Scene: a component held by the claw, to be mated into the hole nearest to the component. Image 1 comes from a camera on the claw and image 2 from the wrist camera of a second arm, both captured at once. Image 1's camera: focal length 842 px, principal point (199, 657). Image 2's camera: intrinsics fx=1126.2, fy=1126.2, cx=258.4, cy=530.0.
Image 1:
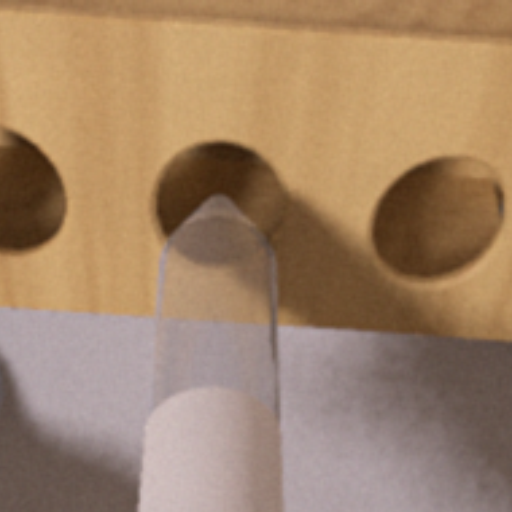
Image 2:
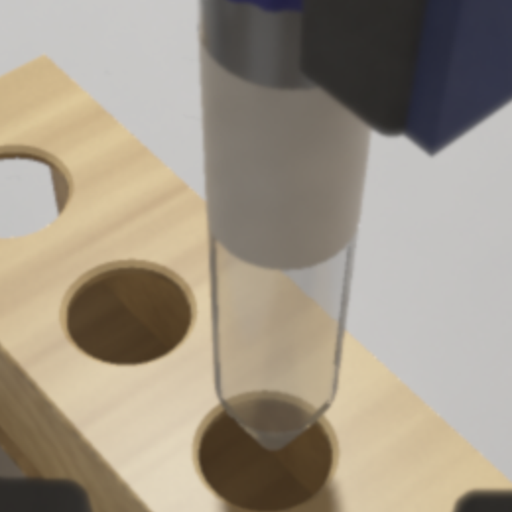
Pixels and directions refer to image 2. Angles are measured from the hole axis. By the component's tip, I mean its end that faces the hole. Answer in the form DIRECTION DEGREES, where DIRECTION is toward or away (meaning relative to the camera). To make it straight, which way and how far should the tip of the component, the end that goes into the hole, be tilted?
toward 3

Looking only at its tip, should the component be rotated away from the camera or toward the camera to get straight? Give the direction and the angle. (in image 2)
Toward the camera, 3°

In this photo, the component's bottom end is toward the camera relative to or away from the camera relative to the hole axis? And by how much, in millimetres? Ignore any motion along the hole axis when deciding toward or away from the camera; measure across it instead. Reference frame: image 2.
away, 1.2 mm

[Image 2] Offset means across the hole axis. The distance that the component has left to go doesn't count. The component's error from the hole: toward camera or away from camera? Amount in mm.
Away from camera, 1.2 mm.

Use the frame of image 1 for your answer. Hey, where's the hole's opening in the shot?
(220, 212)

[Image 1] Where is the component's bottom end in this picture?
(219, 208)

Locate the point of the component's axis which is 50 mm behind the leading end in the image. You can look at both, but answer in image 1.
(212, 468)

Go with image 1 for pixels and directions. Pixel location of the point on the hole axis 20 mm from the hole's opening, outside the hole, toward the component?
(214, 296)

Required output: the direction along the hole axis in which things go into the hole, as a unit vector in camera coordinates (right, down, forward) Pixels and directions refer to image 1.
[0.05, -0.85, 0.53]

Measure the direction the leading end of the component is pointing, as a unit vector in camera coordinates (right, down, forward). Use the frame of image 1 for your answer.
[0.03, -0.87, 0.50]

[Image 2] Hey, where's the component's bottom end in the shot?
(273, 438)

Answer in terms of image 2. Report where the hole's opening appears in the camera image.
(265, 450)

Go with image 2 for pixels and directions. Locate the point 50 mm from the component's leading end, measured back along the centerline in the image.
(284, 178)

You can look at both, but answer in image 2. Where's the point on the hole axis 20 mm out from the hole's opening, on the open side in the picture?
(269, 362)

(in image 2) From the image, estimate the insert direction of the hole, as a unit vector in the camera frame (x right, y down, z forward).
[-0.02, 0.49, 0.87]

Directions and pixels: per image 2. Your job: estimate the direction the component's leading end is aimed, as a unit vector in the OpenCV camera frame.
[-0.01, 0.45, 0.89]

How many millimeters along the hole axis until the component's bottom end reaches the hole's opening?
1.5 mm

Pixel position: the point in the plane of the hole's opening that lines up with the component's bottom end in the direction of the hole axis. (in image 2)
(273, 443)

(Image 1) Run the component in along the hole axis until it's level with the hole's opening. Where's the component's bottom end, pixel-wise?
(219, 202)

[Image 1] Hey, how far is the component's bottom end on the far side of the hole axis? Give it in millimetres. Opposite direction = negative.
-1.5

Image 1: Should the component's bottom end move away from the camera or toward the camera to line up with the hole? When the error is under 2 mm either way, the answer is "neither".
neither
